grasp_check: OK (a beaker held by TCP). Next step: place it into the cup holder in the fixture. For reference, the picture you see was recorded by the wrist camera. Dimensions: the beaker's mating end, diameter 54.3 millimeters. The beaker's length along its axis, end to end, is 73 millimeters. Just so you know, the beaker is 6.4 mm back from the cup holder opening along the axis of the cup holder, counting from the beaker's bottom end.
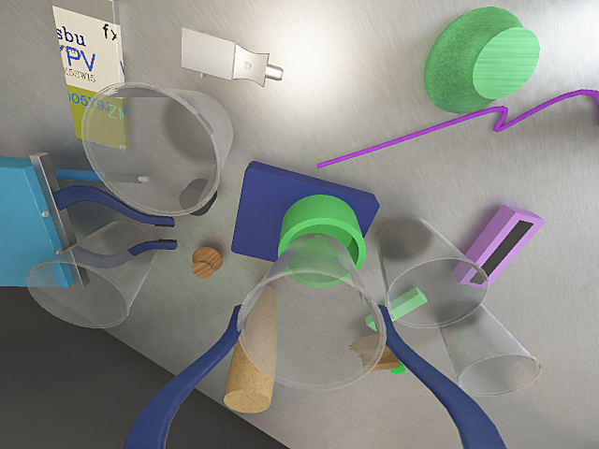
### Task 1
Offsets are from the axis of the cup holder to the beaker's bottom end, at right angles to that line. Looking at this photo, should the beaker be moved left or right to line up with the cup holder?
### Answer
It should be moved right.

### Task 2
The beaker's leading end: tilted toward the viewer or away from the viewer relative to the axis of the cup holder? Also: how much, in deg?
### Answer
13° away

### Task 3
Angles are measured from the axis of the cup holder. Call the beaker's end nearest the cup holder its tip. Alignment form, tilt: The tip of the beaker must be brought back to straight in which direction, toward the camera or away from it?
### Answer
The tip must be brought back 13° toward the camera.

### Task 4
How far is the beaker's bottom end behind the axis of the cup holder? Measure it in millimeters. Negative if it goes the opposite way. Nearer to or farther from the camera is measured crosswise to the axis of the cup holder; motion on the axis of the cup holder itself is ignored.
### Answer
5

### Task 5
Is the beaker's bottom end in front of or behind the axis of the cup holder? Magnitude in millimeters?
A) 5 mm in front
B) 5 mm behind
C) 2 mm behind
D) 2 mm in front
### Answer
B

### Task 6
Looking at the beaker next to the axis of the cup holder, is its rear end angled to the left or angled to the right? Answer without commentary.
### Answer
Left

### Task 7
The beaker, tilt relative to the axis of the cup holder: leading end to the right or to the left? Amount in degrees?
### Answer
4° right

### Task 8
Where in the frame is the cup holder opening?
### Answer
[321, 255]

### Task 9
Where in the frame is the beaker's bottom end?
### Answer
[315, 266]

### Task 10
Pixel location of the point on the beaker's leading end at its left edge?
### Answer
[280, 267]

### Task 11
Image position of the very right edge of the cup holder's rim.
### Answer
[359, 253]

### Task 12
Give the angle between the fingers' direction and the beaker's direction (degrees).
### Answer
8

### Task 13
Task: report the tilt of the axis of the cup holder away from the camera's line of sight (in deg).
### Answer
38

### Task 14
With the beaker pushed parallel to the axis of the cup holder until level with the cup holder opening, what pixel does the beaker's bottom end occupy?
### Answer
[315, 261]
